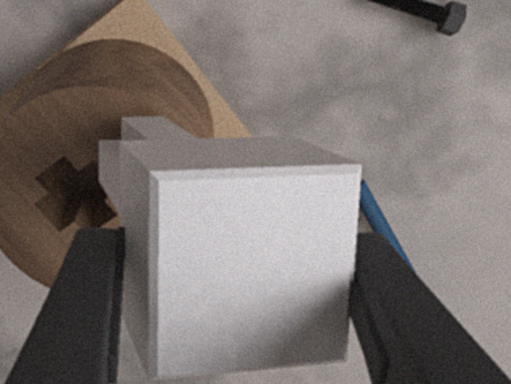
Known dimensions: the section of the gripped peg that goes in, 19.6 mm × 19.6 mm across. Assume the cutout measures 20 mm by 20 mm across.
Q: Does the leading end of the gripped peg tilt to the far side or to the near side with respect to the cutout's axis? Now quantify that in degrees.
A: 16° to the far side

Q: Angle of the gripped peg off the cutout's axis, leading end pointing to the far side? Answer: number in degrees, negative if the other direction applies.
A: +16

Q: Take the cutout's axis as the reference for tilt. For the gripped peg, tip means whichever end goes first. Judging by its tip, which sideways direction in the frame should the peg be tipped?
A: Right

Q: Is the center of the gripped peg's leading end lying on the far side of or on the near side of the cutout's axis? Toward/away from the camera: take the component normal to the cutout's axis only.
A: Near side

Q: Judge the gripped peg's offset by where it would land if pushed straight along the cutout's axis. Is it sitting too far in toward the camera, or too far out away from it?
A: Too far in toward the camera

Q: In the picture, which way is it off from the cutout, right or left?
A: right
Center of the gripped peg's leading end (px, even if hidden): (140, 158)
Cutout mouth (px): (76, 196)
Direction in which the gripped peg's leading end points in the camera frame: [-0.20, -0.23, 0.95]
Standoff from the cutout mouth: 5.0 mm
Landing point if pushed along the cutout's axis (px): (142, 150)
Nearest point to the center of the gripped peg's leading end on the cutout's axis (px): (72, 205)
